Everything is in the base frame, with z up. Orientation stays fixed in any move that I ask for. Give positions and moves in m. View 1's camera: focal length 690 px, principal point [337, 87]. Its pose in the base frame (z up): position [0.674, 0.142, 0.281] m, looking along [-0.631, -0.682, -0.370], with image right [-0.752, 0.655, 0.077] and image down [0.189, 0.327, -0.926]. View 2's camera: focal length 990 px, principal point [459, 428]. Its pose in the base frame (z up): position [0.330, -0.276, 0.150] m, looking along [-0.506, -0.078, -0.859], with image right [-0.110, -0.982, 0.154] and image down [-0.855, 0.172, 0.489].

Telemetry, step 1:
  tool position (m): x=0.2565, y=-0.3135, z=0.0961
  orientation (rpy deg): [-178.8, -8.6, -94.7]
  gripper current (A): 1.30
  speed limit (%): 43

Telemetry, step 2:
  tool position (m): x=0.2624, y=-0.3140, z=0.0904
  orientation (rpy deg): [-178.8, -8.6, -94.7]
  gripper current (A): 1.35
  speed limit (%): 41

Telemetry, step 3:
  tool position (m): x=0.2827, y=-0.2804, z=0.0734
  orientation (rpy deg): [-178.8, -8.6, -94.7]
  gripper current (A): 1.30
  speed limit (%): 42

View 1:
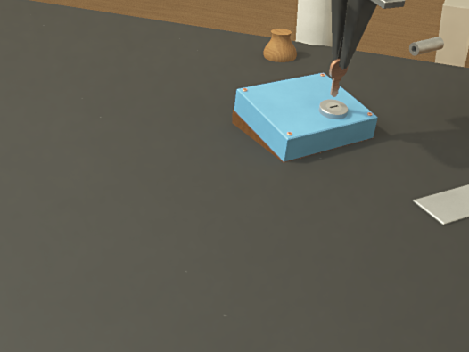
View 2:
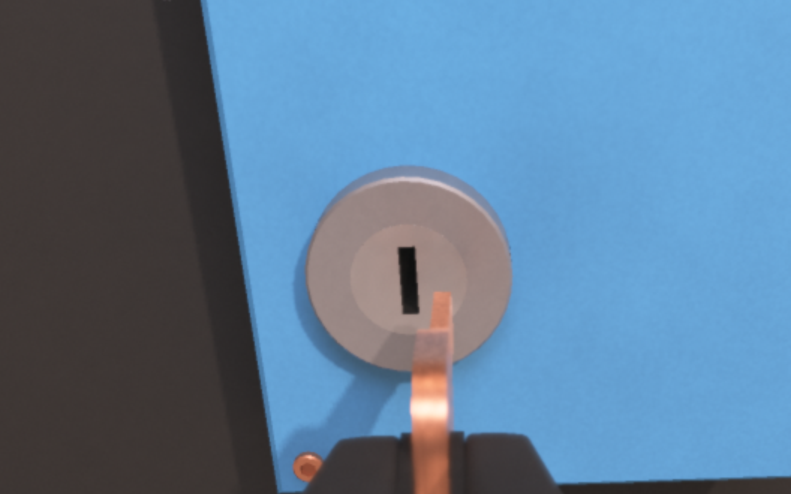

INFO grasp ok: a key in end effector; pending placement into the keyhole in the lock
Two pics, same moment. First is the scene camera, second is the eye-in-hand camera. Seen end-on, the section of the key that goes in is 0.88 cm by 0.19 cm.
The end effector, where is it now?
x=0.2827, y=-0.2804, z=0.0734
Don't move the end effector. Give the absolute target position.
x=0.2827, y=-0.2804, z=0.0734
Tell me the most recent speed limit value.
42%
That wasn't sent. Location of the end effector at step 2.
x=0.2624, y=-0.3140, z=0.0904
